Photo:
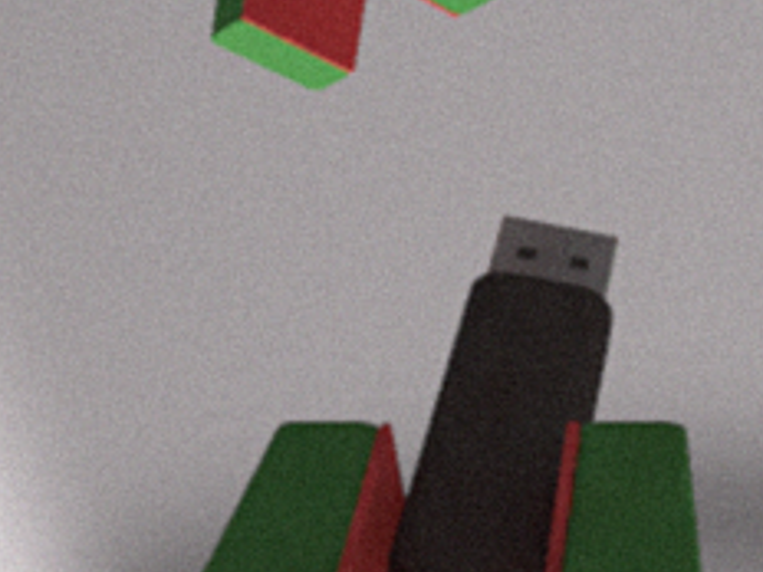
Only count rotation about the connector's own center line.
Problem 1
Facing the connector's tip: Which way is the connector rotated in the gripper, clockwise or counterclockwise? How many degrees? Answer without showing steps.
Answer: counterclockwise, 11.1°
